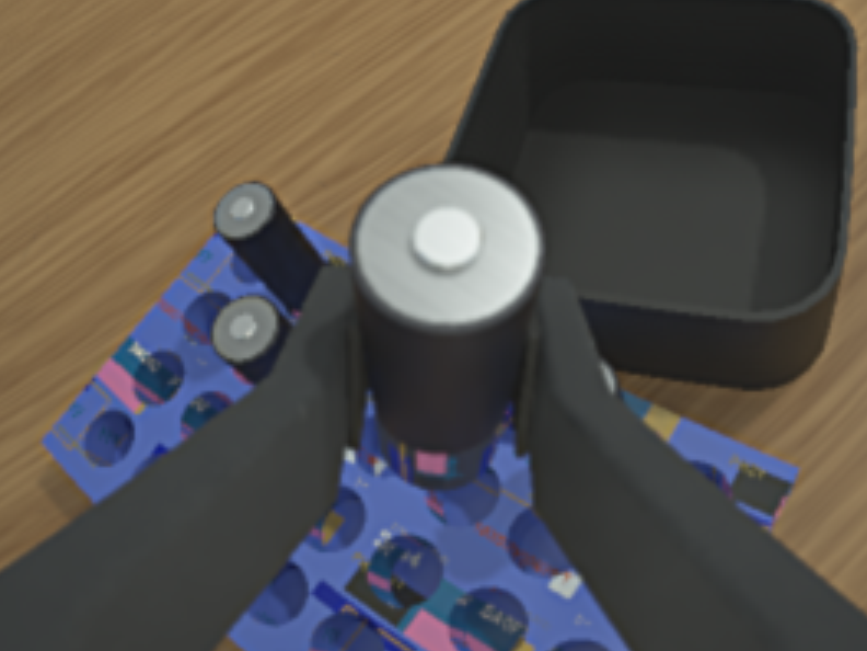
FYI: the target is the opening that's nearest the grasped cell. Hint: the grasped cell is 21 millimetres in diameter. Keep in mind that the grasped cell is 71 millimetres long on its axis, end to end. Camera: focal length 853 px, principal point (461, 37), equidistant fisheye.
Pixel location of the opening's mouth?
(546, 539)
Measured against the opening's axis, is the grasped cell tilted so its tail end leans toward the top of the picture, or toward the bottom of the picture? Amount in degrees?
Down, 1.8°
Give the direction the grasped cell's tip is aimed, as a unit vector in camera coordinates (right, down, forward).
[-0.04, 0.69, 0.72]
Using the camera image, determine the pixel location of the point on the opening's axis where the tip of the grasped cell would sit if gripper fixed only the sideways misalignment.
(451, 441)
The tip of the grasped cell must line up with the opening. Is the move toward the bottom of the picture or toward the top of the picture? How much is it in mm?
Down, 1.2 mm
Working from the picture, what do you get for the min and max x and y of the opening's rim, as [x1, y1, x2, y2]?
[506, 502, 586, 577]
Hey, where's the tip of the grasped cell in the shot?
(438, 435)
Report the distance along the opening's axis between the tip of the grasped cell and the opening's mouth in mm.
Hard to tell at this size: roughly 75 to 100 mm. A closer look would help.
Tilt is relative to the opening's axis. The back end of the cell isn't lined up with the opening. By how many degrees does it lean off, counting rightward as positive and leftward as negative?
+17.3°
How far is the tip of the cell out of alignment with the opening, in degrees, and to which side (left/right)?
17.3 degrees, left
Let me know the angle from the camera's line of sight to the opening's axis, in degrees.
15.1°
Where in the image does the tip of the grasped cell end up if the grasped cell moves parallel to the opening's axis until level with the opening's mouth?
(537, 536)
